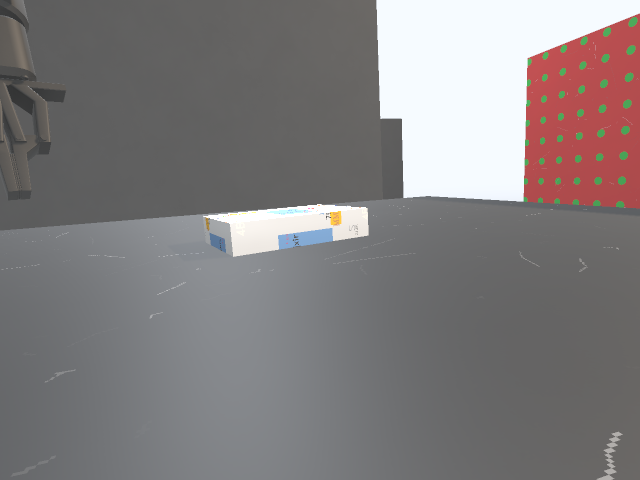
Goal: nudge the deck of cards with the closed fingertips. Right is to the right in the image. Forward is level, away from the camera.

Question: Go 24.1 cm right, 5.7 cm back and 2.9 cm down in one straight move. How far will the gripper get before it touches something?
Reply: About 17.5 cm
